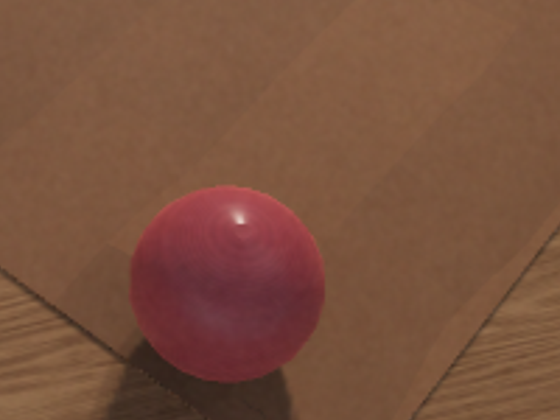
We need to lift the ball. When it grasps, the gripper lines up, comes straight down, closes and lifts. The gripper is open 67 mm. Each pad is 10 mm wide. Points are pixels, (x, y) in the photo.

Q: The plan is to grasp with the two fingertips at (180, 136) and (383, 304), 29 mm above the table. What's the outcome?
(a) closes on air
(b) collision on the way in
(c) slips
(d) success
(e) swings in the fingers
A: c
